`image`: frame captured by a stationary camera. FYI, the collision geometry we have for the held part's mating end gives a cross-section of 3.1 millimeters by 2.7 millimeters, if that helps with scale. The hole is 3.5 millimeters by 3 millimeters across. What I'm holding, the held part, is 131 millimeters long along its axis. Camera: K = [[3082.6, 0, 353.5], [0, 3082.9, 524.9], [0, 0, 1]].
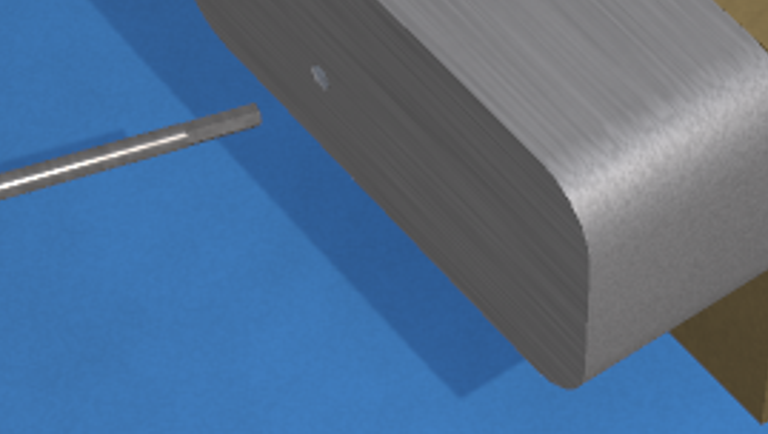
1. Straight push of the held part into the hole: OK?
Not yet. Swing the held part's tail end 13° down in the image and 2° closer to the camera, pivoting on its leading end. Shift the held part 0.5 mm farther from the camera. Then guide it straight in.
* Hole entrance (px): (320, 76)
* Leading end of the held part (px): (257, 114)
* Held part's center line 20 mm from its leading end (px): (106, 157)
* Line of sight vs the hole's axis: 69°
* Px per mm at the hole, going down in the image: 8.1
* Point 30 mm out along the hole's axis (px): (119, 189)
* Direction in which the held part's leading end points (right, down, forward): [0.91, -0.30, 0.29]
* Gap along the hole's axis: 9.8 mm
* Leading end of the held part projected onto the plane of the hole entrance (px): (322, 77)
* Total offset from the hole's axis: 0.6 mm
